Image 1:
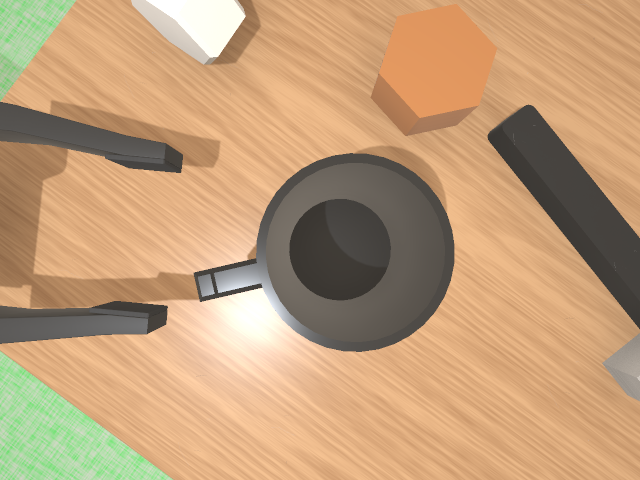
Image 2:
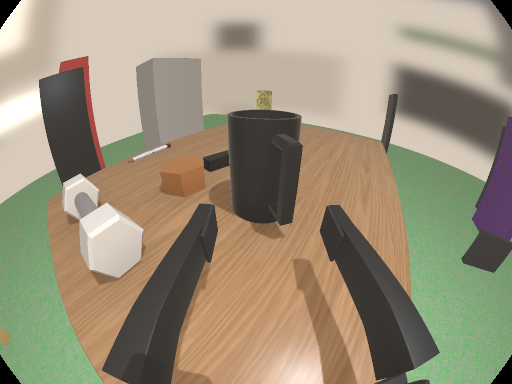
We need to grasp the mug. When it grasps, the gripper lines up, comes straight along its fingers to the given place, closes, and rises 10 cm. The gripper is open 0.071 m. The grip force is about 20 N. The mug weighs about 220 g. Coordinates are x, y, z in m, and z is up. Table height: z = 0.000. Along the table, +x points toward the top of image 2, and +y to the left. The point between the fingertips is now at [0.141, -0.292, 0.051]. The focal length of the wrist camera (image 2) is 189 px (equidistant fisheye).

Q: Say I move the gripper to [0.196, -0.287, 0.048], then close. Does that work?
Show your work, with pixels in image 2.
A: Open fingertips: [222, 181] and [299, 182]
Their height above the table: 0.048 m
Way in: clear.
The fingers overlap it by 0.027 m from their tips.
Width at the pads: 0.012 m
Once gripped, the pads press on it head-on.
Weight: about 220 g
Center of mass: [265, 170]
The pads can hold that.
Answer: Yes

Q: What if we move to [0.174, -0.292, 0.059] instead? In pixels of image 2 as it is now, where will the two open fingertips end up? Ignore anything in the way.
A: [222, 182] and [312, 183]

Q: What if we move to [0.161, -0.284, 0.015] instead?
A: [215, 235] and [298, 236]

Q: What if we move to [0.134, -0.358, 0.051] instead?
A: [318, 225] and [399, 220]

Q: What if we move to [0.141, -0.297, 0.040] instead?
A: [225, 230] and [325, 230]
